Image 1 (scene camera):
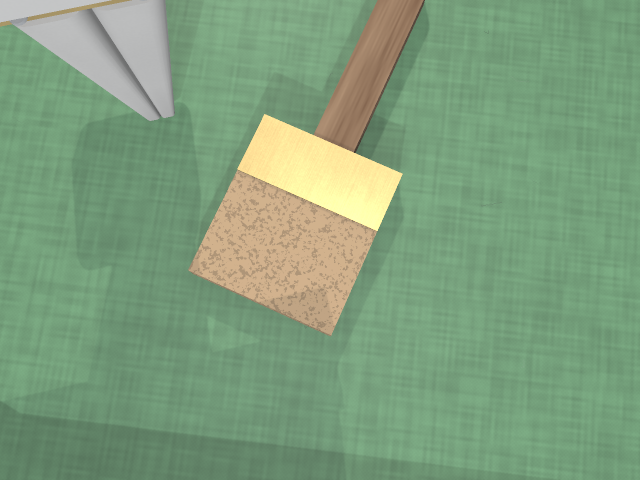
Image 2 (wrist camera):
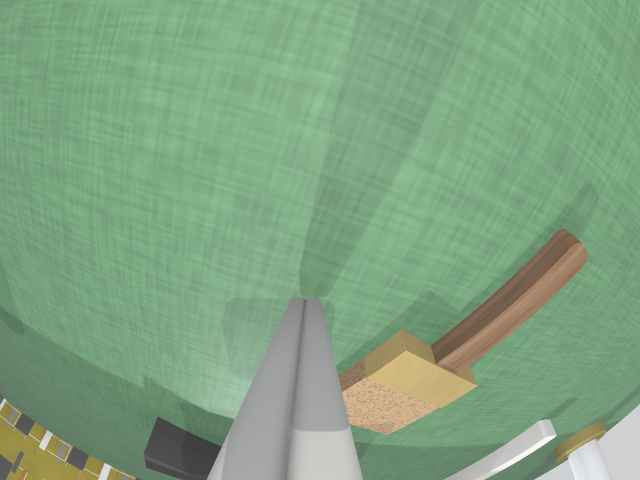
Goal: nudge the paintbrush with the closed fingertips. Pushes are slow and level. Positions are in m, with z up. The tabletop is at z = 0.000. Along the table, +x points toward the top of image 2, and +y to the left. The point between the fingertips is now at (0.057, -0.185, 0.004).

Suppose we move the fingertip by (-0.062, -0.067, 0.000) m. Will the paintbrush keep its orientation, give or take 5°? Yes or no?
No
